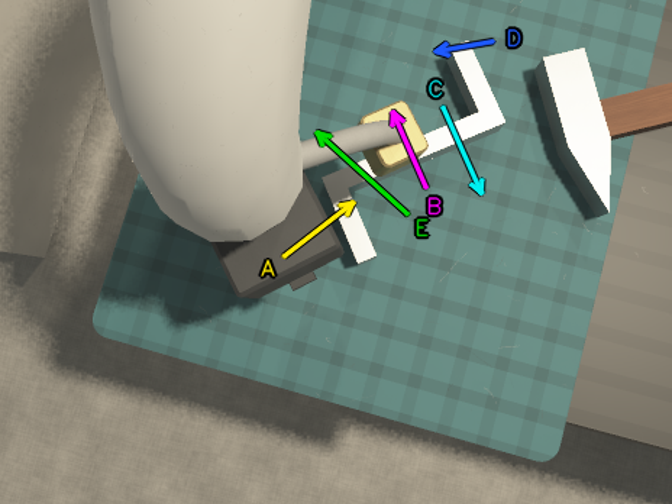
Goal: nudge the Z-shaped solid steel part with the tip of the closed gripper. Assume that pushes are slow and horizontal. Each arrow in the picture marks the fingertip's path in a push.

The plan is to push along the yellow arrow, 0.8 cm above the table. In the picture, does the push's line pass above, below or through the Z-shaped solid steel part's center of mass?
Through it

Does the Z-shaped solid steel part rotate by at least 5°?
No
